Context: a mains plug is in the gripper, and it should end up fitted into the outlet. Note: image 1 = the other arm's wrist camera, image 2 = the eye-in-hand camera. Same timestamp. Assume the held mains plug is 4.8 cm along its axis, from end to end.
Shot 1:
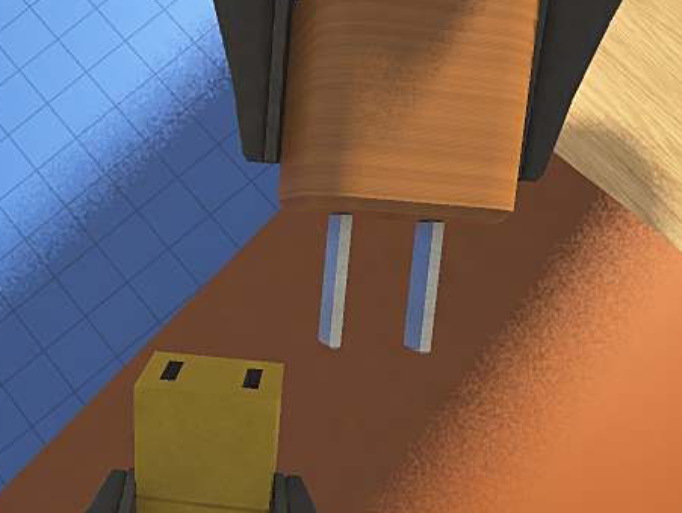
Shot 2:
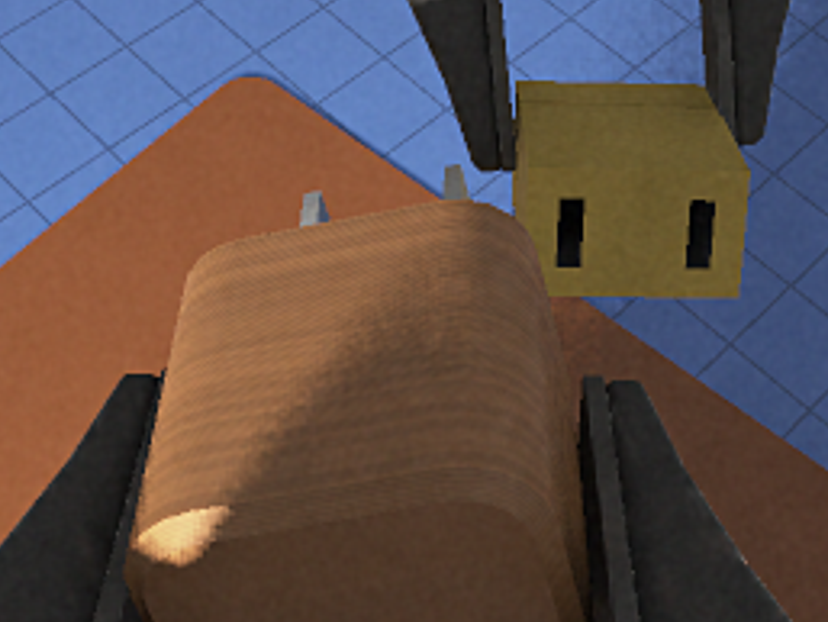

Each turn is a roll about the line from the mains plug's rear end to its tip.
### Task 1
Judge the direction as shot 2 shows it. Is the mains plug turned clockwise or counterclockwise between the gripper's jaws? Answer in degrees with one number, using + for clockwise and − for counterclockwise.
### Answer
-14
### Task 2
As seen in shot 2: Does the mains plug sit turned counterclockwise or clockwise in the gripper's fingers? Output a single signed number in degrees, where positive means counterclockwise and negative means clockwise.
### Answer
+14
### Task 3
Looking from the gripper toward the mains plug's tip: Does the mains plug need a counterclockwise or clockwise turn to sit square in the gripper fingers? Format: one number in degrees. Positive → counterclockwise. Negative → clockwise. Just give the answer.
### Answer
-14
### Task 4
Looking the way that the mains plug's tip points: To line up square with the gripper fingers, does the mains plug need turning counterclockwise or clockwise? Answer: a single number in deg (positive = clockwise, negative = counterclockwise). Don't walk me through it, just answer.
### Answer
+14
